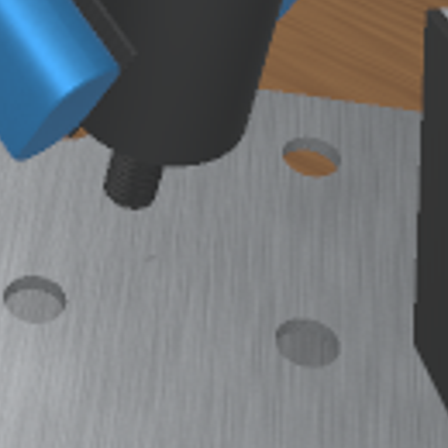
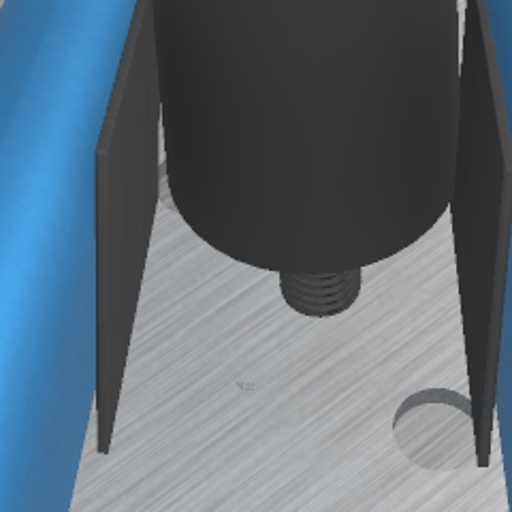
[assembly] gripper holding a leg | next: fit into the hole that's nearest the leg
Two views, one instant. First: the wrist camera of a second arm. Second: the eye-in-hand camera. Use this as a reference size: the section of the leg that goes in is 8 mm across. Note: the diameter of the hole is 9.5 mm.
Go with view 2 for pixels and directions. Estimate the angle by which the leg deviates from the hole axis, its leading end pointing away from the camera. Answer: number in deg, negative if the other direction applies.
-4
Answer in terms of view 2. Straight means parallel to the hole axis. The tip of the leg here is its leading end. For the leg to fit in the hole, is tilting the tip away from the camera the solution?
Yes
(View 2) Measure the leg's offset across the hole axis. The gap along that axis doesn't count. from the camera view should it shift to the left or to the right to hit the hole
to the right
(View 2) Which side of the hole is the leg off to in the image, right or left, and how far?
Left, 13 mm
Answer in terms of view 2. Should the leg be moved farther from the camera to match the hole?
No
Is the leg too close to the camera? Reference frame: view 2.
No.
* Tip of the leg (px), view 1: (129, 191)
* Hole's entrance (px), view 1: (34, 299)
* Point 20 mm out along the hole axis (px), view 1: (44, 203)
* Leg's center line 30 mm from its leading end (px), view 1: (173, 37)
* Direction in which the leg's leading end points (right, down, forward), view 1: [-0.13, 0.79, 0.60]
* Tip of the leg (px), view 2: (320, 286)
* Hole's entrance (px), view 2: (439, 428)
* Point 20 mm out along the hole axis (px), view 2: (456, 321)
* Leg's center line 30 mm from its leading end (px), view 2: (308, 66)
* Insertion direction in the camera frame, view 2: [-0.05, 0.68, 0.73]
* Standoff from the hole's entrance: 19 mm
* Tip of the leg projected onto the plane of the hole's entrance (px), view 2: (315, 387)
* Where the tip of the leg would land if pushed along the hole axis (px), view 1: (117, 279)
